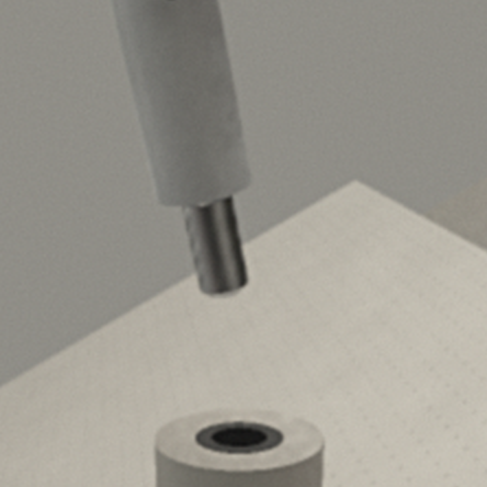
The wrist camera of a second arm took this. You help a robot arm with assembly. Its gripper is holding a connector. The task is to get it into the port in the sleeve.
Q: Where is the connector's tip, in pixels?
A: [225, 292]
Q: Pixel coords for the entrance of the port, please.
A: [239, 437]
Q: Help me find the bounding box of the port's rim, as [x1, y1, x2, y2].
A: [211, 427, 267, 447]
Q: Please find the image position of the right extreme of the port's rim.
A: [267, 437]
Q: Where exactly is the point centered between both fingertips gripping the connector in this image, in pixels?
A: [159, 1]
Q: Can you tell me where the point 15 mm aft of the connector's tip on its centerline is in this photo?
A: [195, 150]
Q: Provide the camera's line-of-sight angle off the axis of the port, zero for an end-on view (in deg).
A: 69.0
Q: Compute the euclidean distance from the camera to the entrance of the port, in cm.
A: 10.7 cm
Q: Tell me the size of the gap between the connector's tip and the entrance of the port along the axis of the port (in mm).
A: 10.9
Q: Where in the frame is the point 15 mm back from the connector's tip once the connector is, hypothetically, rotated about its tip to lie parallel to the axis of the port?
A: [224, 145]
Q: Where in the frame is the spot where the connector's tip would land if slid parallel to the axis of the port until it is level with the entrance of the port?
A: [226, 388]
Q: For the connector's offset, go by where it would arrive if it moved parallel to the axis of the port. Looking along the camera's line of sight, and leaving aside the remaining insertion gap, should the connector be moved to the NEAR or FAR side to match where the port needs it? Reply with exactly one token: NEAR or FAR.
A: NEAR
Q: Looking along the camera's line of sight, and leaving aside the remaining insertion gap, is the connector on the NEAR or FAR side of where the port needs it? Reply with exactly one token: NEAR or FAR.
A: FAR
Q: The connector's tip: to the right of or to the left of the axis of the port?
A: Left
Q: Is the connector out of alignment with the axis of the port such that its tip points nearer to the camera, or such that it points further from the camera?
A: Further
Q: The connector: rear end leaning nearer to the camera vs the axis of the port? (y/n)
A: Yes
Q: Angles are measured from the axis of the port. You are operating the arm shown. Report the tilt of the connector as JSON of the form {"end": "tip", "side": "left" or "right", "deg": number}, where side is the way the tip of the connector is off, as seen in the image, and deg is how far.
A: {"end": "tip", "side": "right", "deg": 11.1}
